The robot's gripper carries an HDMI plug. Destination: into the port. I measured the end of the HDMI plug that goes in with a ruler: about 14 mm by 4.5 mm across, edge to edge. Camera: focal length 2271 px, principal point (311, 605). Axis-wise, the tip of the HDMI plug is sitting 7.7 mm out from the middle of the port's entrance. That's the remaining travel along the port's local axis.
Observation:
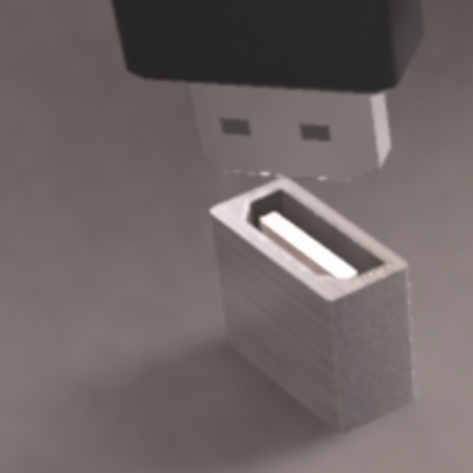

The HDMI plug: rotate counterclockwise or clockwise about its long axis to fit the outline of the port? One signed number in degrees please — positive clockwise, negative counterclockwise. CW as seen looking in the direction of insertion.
37
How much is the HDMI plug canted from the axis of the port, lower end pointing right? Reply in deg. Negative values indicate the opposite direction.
3
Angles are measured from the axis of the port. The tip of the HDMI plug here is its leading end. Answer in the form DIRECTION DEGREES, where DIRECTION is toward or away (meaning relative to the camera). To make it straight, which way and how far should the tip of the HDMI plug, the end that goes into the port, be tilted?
toward 4
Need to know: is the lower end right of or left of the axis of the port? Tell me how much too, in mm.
left, 0.5 mm
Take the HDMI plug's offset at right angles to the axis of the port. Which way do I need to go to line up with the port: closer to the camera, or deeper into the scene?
Deeper into the scene.
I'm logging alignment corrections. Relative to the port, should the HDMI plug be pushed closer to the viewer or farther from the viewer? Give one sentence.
It should be pushed farther from the viewer.
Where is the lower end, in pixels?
(292, 160)
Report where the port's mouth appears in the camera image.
(306, 236)
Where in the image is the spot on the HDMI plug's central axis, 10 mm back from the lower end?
(273, 44)
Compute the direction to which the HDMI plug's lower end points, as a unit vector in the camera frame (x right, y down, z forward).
[0.13, 0.69, 0.71]
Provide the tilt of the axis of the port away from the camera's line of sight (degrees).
58°
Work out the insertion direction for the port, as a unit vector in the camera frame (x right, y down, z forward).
[0.08, 0.74, 0.66]
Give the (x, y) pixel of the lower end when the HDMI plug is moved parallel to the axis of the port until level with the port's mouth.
(301, 248)
